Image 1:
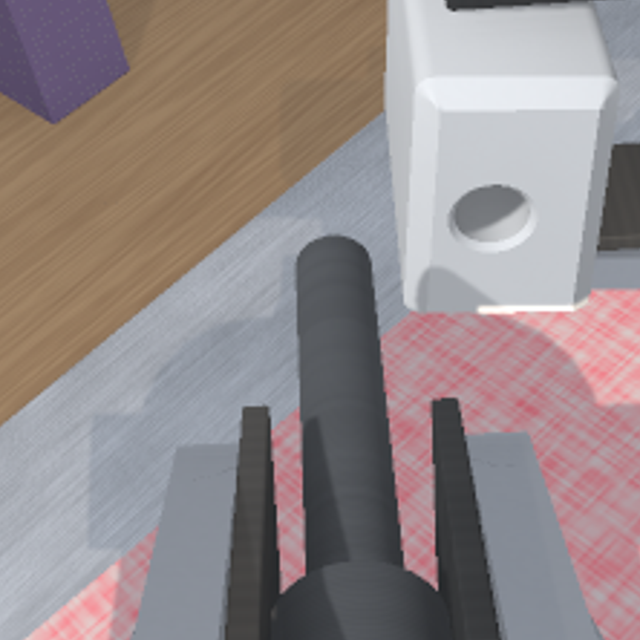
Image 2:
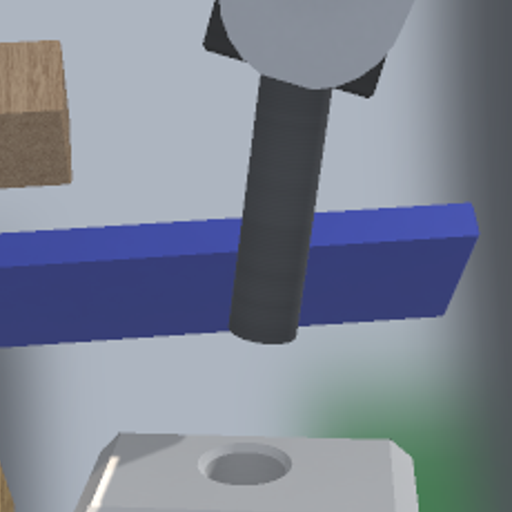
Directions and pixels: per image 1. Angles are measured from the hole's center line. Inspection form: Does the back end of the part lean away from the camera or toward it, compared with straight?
The back end leans 8° toward the camera.
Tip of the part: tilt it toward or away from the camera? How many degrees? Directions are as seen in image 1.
Toward, 8°
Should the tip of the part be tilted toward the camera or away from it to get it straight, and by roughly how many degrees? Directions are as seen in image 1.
Toward the camera, 8°
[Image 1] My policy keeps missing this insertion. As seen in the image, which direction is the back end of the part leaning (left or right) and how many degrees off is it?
Right, 2 degrees
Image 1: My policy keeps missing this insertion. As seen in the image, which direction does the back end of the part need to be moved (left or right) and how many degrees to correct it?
Left, 2 degrees
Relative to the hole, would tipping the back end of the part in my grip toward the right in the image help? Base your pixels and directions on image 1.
No
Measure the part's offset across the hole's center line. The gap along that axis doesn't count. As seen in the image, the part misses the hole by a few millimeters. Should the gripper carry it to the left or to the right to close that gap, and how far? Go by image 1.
To the right, 16.2 mm
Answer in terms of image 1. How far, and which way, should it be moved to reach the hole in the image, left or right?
16.2 mm right
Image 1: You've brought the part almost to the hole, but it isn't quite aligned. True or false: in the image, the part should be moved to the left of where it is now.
False
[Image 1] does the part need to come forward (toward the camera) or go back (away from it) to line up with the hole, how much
back, 2.7 mm
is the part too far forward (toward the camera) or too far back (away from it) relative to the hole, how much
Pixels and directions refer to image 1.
too far forward, 2.7 mm
